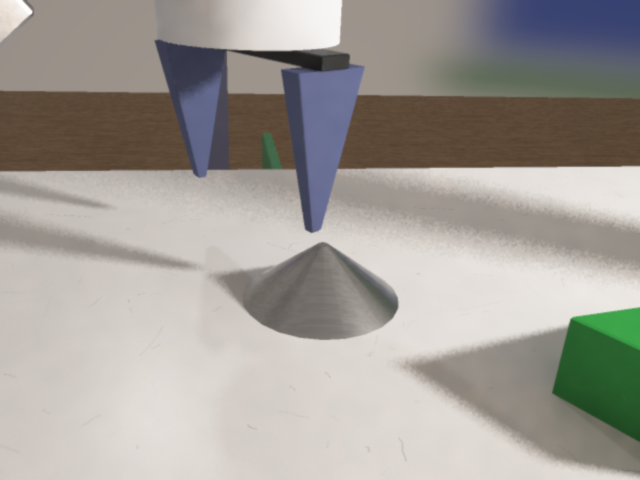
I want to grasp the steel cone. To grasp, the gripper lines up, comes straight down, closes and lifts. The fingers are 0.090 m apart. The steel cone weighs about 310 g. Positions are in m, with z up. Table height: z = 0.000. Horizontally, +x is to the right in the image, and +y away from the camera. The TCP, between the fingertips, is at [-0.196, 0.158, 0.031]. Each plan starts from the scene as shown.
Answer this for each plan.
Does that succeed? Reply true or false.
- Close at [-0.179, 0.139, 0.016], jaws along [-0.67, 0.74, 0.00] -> false
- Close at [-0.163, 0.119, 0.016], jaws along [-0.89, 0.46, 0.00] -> false
